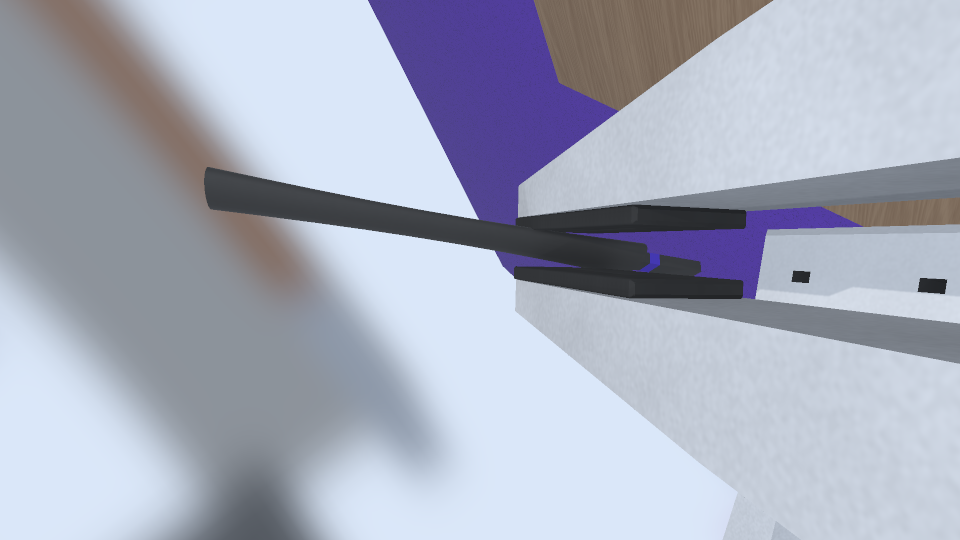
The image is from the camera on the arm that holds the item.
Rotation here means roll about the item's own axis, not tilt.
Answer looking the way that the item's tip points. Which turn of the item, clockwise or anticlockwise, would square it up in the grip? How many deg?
Clockwise, 22 deg

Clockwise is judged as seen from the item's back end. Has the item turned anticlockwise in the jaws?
Yes

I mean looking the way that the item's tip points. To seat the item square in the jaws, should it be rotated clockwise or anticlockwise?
Clockwise

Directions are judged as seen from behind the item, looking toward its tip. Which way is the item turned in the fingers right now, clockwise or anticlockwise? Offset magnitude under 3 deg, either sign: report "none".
Anticlockwise
